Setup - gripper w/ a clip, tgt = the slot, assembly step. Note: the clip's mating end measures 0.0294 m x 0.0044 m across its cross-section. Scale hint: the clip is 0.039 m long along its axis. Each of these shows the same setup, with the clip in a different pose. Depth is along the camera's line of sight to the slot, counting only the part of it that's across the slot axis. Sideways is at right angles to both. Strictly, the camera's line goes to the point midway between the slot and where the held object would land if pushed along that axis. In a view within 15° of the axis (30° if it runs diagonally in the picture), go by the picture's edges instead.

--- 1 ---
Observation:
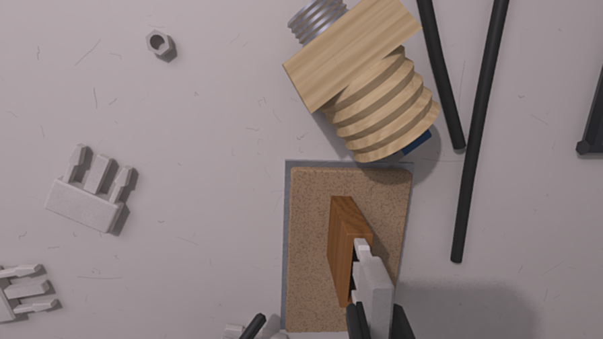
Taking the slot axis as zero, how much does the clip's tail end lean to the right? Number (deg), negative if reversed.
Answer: -2.5

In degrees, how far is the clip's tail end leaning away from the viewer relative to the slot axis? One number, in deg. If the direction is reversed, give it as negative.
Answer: -5.7
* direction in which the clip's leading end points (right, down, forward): [0.01, -0.22, 0.97]

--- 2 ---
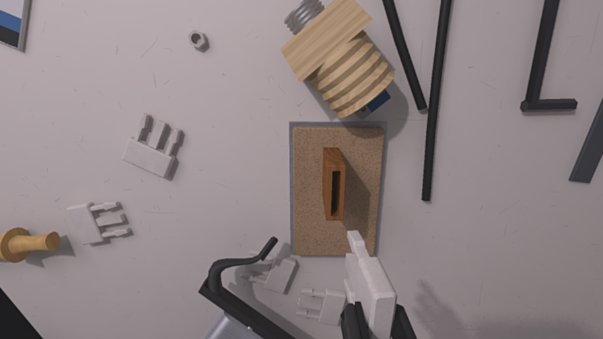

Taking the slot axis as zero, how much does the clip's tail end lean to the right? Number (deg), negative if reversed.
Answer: 4.8

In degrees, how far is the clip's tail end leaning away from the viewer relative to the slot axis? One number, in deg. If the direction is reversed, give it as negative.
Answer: 3.9
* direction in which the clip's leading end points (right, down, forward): [-0.09, -0.37, 0.93]

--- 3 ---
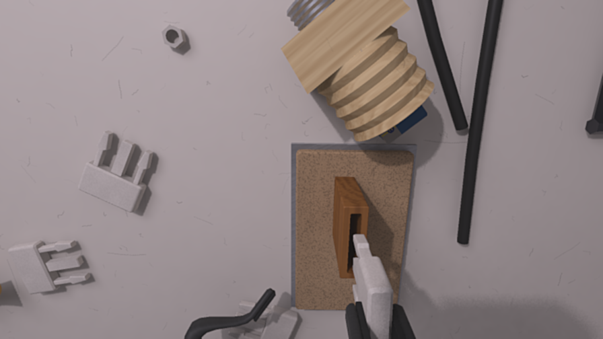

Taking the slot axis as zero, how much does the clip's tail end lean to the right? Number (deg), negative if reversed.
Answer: 0.0

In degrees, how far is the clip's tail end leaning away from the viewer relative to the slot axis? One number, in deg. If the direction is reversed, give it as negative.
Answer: 0.0
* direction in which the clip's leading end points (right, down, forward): [0.01, -0.29, 0.96]
